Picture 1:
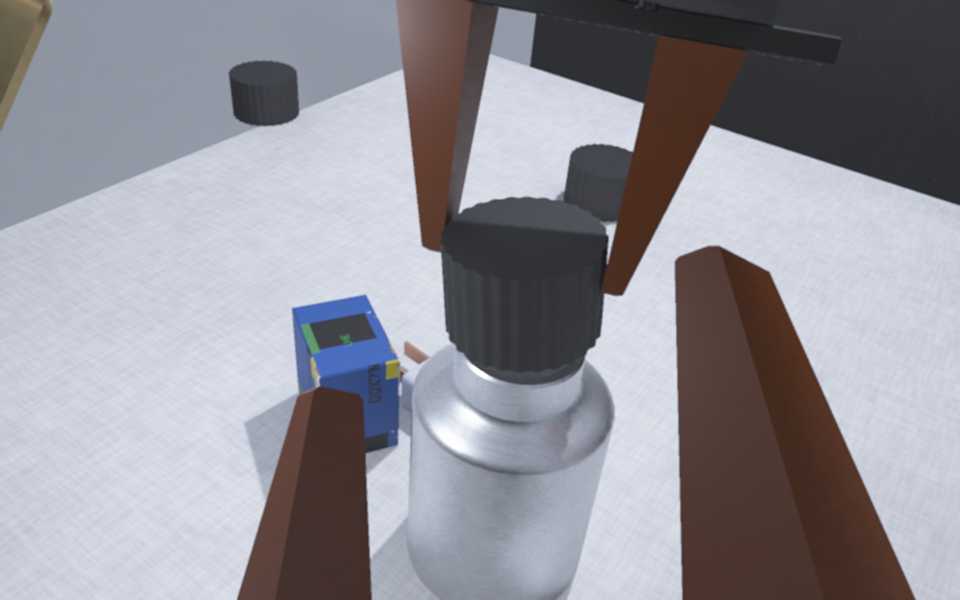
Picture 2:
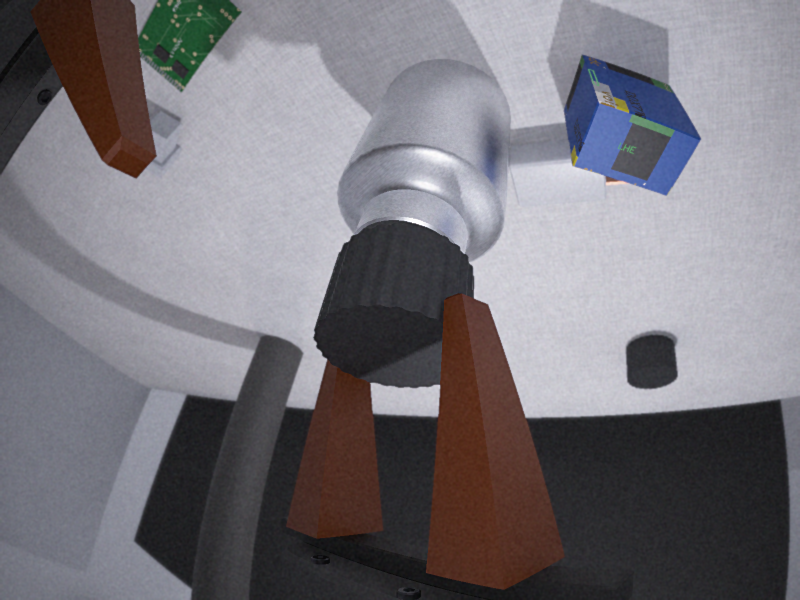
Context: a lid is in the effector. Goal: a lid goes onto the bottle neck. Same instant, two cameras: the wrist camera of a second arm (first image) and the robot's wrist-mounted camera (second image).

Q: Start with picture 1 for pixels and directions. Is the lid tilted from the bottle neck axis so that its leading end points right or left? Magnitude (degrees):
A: Right, 6°

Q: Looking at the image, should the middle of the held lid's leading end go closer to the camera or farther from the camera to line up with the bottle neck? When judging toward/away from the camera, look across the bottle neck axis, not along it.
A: Closer

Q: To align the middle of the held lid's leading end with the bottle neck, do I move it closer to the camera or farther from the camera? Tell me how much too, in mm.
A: Closer, 1.0 mm

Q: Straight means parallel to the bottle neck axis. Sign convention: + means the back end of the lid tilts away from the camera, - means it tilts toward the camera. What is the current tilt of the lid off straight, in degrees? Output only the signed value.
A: +2

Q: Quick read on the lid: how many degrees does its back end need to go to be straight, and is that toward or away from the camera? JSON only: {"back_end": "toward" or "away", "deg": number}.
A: {"back_end": "toward", "deg": 2}
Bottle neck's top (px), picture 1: (521, 342)
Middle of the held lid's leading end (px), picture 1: (523, 322)
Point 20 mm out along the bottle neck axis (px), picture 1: (530, 282)
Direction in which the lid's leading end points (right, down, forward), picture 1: [0.02, 0.82, 0.57]
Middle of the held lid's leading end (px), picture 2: (404, 275)
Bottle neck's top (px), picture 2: (405, 259)
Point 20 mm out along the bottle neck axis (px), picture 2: (390, 313)
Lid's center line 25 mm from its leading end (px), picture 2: (391, 347)
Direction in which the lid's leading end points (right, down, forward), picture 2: [0.14, -0.79, 0.60]
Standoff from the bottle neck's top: 5.9 mm
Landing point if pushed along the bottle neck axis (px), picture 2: (408, 260)
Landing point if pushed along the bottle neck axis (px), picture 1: (520, 339)
